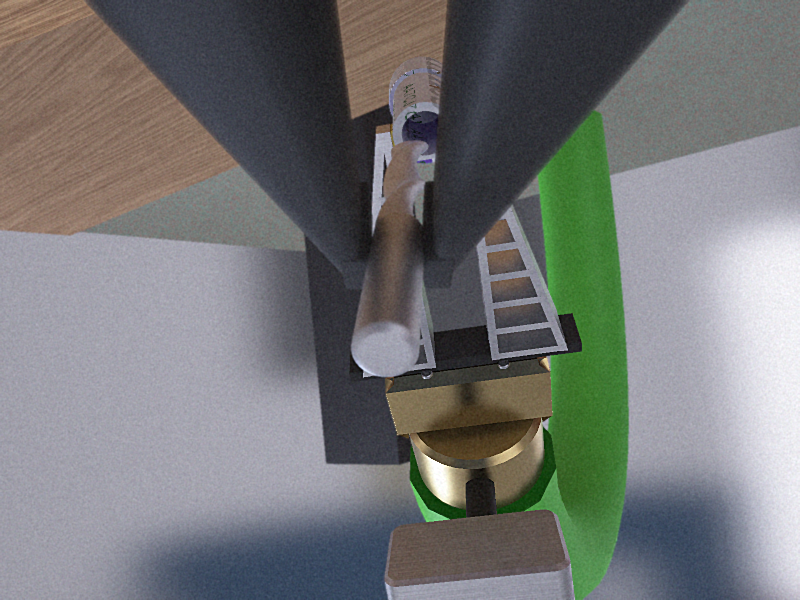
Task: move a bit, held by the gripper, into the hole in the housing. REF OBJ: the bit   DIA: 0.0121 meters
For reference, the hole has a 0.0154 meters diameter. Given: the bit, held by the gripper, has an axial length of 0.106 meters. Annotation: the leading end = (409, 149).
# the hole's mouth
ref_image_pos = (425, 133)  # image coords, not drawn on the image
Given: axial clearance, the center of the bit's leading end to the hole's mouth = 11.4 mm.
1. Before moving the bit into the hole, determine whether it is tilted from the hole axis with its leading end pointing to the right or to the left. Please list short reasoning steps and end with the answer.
Leading end at (409, 149)
50 mm back along its center line: (401, 218)
If it were straight, that would be at (412, 235)
The difference has a component of 10.0 px to the left
At about 3.99 px/mm, that's 10.0 / 3.99 = 2.5 mm
Its rear end leans asin(2.5 / 50) = 3° that way, so its leading end points to the right
So: Right
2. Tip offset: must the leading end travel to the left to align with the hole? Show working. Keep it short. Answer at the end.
Leading end at (409, 149), hole at (425, 133)
Gap along the axis ≈ 11.4 mm
Pushed straight in, it lands at (409, 133)
Its miss has a component of 16.2 px to the left
Scale that way ≈ 3.07 px/mm
Offset = 16.2 / 3.07 = 5.3 mm
So: No
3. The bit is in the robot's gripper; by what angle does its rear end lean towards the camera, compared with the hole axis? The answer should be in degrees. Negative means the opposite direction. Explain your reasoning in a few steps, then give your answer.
If it were straight, the bit would be seen about 25° from end-on
It's seen about 20° from end-on
Its rear end leans 25 - 20 = 5° nearer to the camera, so its leading end points further from the camera
So: 5
